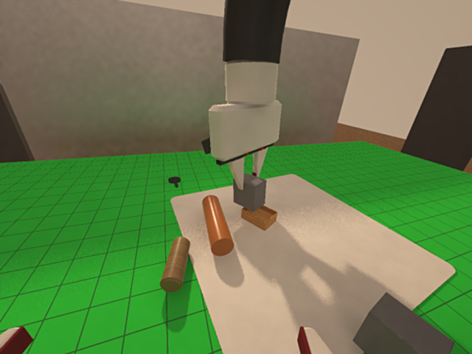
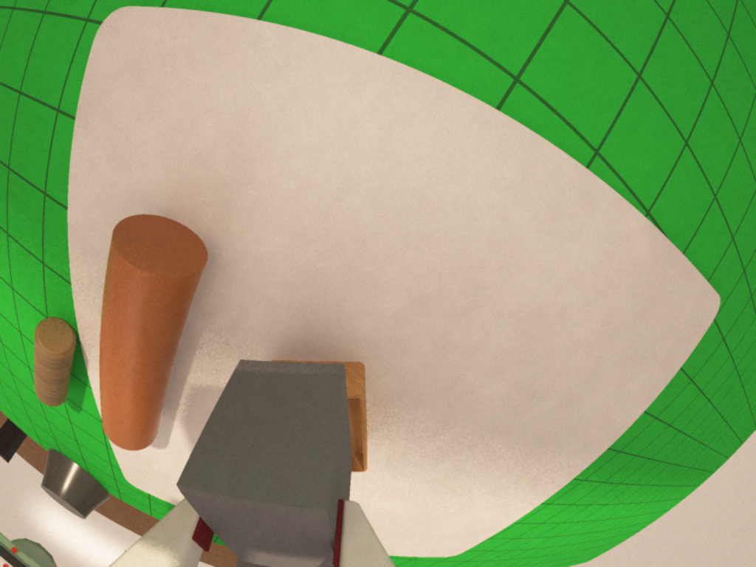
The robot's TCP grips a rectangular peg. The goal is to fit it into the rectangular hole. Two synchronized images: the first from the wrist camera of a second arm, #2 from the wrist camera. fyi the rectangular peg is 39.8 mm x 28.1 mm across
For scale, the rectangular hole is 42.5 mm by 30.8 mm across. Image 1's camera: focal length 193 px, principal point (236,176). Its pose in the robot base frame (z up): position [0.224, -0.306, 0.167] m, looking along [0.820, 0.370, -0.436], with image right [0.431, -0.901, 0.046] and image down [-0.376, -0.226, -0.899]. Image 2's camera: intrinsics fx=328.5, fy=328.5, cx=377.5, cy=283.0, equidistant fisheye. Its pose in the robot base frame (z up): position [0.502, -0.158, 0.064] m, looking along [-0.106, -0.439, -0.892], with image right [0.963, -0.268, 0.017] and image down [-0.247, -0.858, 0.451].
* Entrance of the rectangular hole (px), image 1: (259,210)
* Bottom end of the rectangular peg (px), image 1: (249,203)
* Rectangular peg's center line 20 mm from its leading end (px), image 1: (249,192)
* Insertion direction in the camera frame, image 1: [-0.05, 0.90, 0.44]
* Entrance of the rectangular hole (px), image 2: (316,439)
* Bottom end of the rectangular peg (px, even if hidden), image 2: (301,413)
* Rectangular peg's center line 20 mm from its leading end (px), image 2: (288,468)
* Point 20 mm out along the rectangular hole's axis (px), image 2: (310,489)
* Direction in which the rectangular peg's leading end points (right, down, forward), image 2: [0.00, -0.41, 0.91]
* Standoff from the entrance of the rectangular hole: 4.6 mm
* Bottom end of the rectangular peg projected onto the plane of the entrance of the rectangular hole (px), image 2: (303,402)
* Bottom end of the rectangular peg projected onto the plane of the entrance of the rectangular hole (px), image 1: (248,205)
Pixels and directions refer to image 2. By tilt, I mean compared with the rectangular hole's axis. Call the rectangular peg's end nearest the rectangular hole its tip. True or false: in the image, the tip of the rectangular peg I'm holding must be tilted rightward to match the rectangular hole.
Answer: False
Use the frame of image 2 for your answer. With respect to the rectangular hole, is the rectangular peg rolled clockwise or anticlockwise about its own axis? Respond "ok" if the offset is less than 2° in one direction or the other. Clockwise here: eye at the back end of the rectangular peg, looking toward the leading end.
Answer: ok
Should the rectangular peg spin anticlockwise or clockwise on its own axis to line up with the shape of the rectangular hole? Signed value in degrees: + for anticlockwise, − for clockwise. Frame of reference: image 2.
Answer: 0
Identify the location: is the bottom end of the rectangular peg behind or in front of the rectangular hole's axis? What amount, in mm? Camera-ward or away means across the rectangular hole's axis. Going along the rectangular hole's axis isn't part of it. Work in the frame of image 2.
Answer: 18.1 mm in front
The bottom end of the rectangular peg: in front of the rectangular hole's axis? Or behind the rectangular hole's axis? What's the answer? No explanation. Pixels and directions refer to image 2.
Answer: In front
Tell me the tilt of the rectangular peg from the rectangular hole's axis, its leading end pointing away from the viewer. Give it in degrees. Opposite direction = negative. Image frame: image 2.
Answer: 3
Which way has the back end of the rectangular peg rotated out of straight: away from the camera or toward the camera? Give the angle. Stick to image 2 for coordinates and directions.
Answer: Toward the camera, 3°
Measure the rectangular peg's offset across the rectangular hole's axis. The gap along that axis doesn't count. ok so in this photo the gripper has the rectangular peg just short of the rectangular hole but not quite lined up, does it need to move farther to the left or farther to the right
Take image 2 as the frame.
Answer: farther to the right
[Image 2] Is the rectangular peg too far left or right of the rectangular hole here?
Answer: left
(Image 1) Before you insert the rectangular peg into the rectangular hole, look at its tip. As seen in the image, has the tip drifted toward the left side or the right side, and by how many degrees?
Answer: The right side, 3 degrees
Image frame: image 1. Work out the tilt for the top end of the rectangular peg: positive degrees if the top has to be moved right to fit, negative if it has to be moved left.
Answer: +3°
